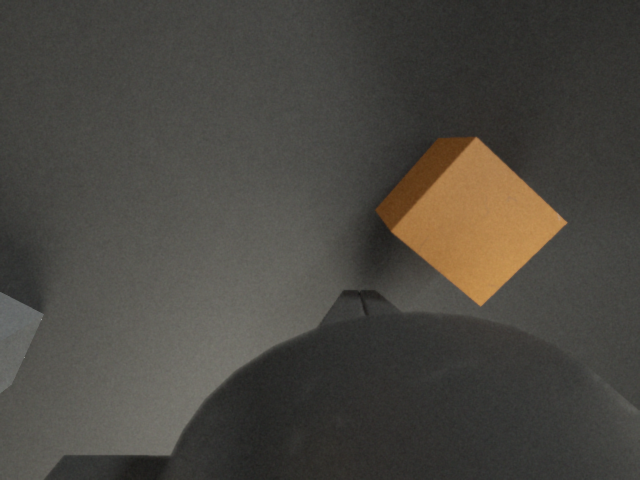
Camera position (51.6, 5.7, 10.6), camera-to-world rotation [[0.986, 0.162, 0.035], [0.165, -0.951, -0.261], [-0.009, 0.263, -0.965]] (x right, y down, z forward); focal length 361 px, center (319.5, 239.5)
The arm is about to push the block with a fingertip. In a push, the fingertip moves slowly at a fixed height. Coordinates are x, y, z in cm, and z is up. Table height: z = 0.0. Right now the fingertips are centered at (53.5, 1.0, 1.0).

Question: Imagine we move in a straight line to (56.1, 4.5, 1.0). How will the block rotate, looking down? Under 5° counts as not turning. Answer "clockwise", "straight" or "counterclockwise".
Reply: counterclockwise

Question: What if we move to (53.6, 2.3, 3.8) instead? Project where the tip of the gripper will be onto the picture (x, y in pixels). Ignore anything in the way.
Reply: (386, 325)

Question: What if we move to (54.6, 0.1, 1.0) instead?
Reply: (390, 350)

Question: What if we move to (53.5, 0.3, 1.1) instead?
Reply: (354, 338)
